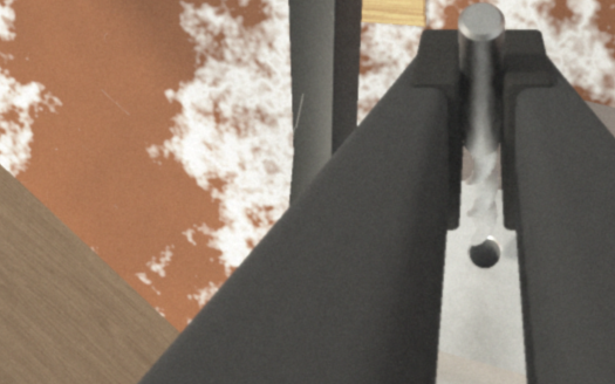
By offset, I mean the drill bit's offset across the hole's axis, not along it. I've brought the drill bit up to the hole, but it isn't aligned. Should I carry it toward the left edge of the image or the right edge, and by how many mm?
The right edge, 0.7 mm

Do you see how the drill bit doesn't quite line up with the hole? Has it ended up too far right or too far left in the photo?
It's ended up too far left.

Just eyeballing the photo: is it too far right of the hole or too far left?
It's too far left.

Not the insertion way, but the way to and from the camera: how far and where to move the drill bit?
1.1 mm closer to the camera
